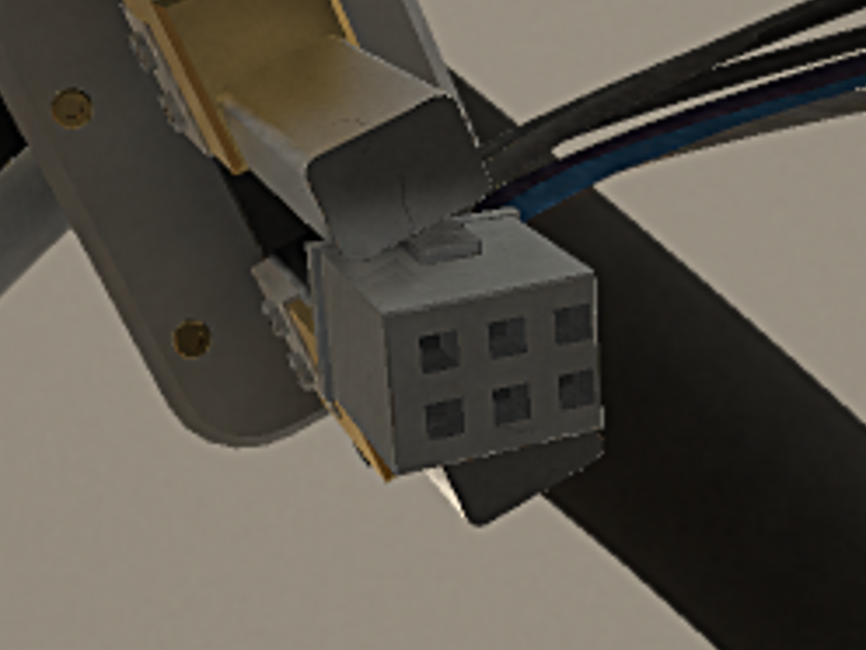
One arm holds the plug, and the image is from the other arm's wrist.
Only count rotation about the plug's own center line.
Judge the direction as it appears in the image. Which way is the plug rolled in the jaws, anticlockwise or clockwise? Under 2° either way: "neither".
Clockwise

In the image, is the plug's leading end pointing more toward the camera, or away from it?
Toward
